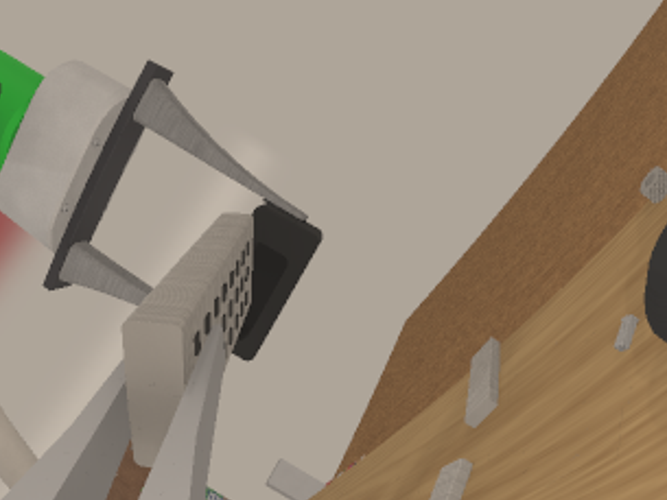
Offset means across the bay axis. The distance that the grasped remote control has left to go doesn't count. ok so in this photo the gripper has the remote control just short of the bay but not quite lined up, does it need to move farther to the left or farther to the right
farther to the right
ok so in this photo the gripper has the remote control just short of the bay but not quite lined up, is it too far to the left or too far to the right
too far to the left
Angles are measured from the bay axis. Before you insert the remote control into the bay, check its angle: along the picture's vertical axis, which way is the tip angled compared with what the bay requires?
Up
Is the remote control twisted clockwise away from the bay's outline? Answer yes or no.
No
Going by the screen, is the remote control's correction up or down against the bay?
The correction is down on the screen.
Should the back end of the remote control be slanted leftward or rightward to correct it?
It should be slanted leftward.
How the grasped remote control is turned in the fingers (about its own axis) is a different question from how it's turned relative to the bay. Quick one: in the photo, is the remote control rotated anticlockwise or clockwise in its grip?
It's rotated clockwise in its grip.
